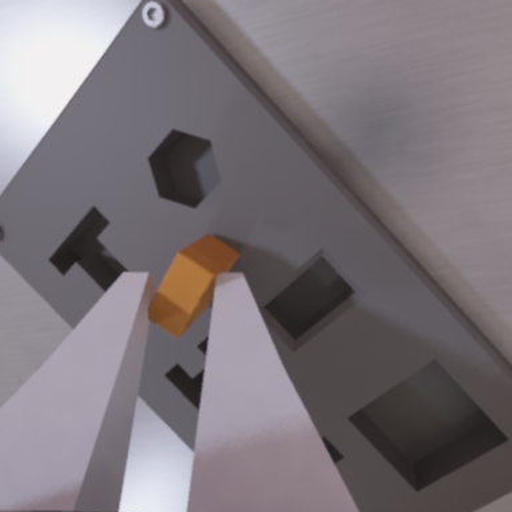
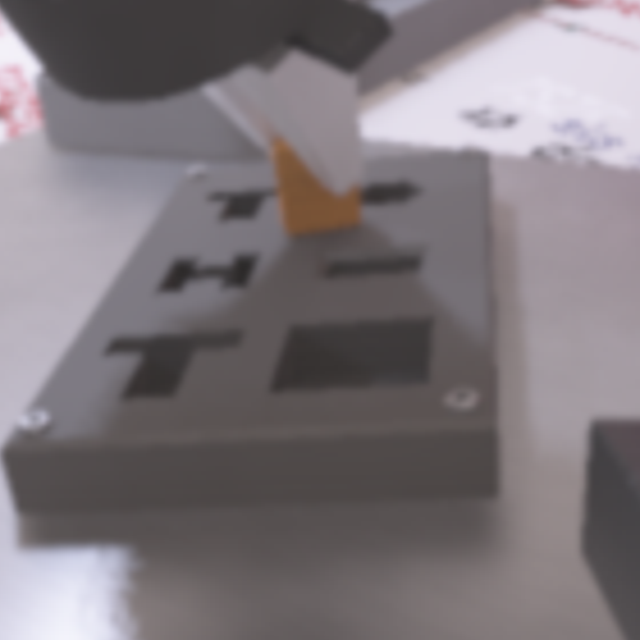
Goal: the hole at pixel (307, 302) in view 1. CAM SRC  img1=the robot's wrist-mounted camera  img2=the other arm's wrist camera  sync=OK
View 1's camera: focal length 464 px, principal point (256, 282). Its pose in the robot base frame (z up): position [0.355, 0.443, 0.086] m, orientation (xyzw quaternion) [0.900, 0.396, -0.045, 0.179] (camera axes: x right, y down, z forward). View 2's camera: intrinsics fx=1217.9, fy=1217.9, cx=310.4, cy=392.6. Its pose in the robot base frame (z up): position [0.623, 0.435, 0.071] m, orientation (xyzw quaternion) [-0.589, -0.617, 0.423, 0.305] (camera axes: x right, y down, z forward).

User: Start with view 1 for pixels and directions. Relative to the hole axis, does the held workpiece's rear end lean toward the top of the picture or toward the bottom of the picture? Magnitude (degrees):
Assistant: 0.0 degrees
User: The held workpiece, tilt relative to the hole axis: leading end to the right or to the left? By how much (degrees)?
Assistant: 0.0 degrees
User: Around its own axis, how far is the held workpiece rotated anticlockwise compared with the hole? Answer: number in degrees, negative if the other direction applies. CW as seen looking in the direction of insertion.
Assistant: 14.5
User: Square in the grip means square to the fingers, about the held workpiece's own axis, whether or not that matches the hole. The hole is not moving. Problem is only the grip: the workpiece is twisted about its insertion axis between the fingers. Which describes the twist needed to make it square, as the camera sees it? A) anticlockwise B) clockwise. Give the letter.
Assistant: A
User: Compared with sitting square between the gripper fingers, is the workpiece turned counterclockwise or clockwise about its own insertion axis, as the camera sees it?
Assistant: Clockwise
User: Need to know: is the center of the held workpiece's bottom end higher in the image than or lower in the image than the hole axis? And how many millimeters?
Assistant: 6.8 mm higher
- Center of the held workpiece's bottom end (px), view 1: (208, 271)
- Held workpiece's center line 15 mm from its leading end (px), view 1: (187, 288)
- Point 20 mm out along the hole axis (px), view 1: (296, 332)
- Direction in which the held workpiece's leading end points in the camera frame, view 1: [0.22, -0.29, 0.93]
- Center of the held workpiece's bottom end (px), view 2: (321, 224)
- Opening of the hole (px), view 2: (372, 261)
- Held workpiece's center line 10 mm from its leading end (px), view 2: (316, 184)
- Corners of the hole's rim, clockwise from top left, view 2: (328, 254), (422, 247), (419, 268), (322, 275)
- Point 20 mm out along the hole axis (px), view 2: (363, 173)
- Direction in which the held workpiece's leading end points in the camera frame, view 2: [0.12, 0.88, 0.46]
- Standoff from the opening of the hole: 1.1 mm
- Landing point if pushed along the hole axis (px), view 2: (322, 228)
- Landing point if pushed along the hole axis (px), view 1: (209, 270)
